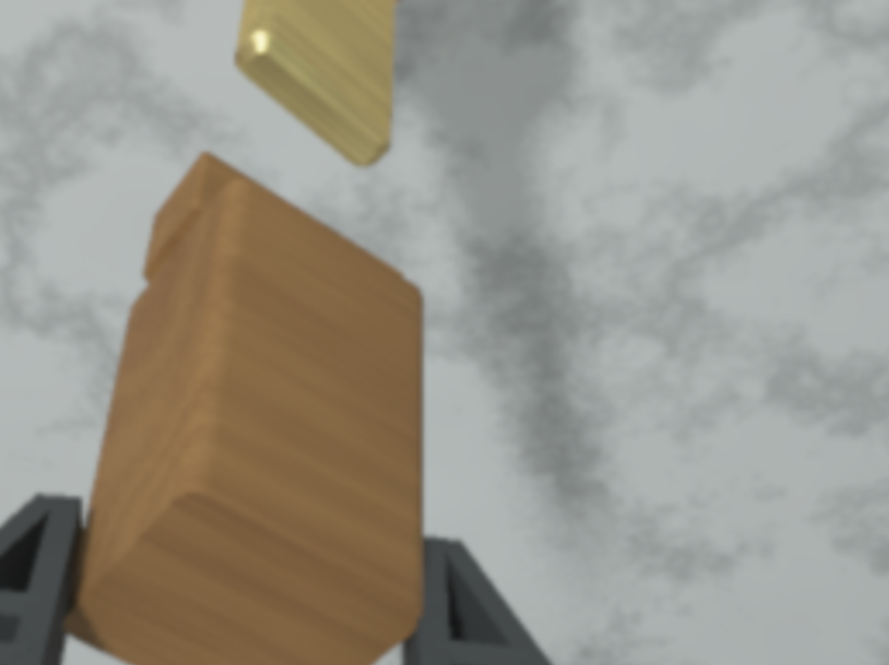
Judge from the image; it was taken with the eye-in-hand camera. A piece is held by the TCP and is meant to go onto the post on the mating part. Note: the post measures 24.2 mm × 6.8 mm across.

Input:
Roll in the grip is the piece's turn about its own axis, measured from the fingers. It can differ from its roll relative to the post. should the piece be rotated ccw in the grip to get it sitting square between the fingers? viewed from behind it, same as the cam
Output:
yes
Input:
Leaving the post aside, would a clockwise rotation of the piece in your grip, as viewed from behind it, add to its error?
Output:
Yes
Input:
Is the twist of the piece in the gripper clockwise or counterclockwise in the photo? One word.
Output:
clockwise
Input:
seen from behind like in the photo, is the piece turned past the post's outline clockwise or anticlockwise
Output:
anticlockwise
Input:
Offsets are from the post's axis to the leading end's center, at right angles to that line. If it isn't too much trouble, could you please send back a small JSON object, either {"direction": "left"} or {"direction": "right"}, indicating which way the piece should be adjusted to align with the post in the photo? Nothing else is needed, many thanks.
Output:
{"direction": "right"}
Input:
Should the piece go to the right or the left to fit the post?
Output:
It should go to the right.
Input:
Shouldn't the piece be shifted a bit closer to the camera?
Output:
Yes
